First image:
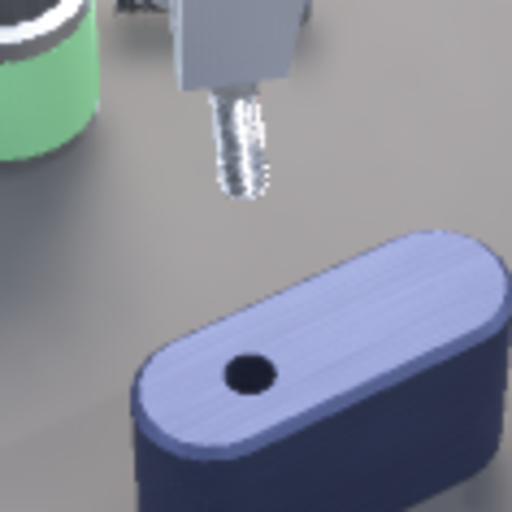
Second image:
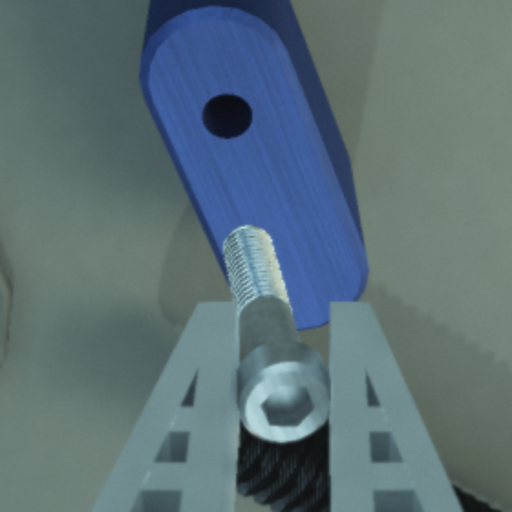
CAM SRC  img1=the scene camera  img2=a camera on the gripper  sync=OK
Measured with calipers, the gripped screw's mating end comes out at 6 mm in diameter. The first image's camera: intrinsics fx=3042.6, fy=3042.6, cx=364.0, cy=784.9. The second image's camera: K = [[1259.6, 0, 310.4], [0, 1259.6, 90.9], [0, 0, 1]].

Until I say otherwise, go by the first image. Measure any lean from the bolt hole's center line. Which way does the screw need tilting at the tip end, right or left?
Left

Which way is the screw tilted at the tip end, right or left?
Right

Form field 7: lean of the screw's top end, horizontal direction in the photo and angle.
Left, 4°

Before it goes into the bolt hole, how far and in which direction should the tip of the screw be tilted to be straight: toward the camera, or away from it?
6° away from the camera

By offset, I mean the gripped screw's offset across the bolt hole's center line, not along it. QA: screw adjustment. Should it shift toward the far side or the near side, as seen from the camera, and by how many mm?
Near side, 2.4 mm
